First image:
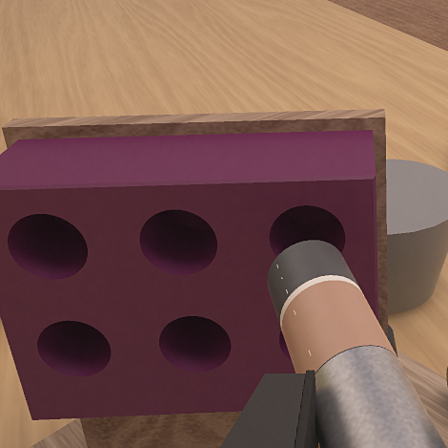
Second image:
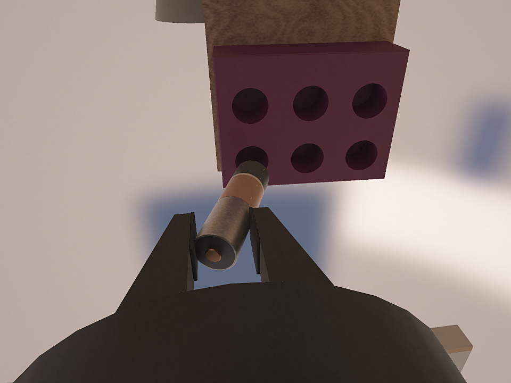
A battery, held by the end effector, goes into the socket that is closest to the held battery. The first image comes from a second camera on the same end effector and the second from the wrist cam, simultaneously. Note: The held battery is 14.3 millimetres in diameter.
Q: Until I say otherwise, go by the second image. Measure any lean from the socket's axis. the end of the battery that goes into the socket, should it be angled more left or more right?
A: left

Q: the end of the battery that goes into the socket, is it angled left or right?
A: right

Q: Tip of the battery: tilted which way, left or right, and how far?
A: 18° to the right

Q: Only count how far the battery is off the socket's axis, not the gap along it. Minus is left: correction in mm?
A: 0.7 mm

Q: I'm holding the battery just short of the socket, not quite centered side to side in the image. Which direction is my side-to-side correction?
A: Rightward.

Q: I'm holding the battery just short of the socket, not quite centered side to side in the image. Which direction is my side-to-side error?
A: Leftward.

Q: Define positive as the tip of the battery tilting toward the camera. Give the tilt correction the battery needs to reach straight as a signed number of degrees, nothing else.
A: 3
